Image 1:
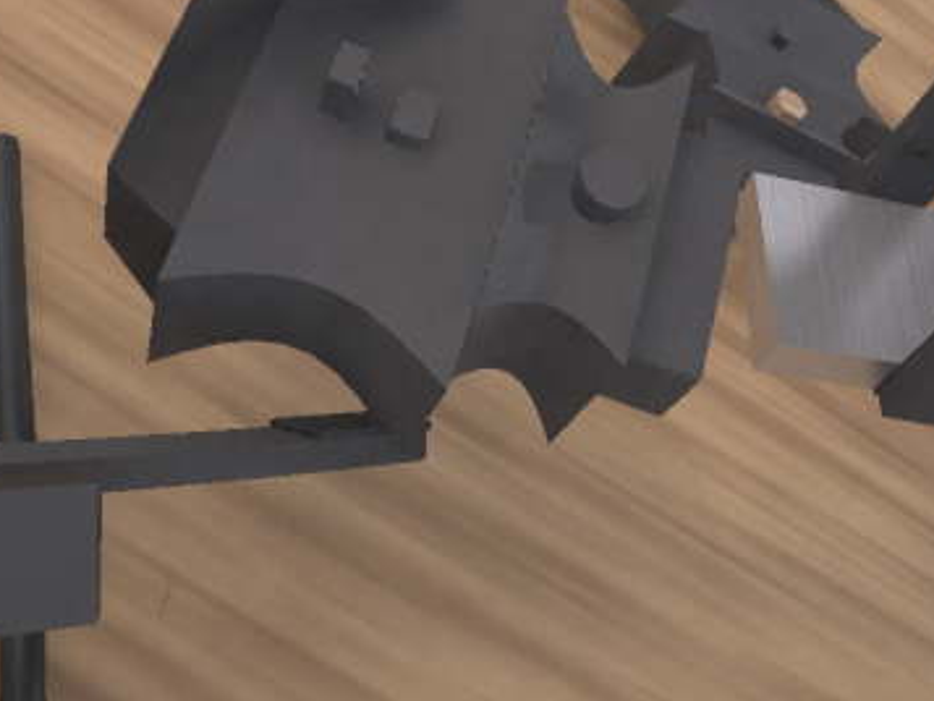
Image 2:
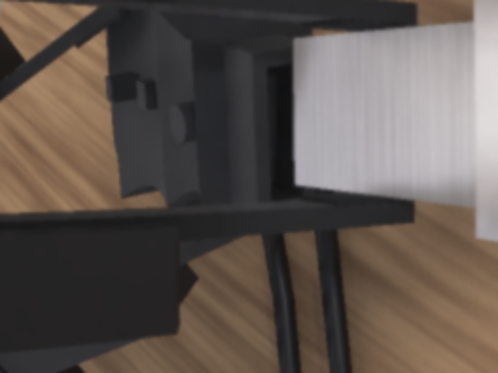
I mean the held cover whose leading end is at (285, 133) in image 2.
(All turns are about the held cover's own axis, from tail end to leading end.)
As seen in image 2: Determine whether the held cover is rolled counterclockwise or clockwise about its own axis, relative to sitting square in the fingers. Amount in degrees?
Clockwise, 29.9°

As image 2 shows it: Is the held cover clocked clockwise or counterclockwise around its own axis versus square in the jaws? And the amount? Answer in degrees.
Clockwise, 29.9°

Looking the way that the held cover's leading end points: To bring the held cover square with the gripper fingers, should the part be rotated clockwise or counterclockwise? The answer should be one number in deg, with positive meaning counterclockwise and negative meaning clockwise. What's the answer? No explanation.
-29.9

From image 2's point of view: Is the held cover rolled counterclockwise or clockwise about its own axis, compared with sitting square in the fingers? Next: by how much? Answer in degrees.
Clockwise, 29.9°
